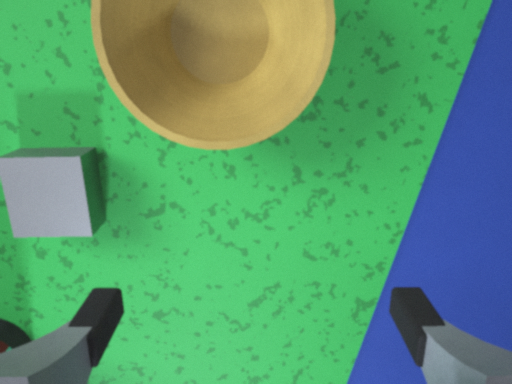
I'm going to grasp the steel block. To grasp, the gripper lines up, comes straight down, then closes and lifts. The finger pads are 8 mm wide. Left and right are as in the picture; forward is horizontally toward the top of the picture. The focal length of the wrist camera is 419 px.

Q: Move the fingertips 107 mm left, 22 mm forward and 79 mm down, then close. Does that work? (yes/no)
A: yes

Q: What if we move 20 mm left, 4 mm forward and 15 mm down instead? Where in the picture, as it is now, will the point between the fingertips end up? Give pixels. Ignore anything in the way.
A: (202, 267)

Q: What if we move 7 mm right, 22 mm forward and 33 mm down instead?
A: (273, 204)
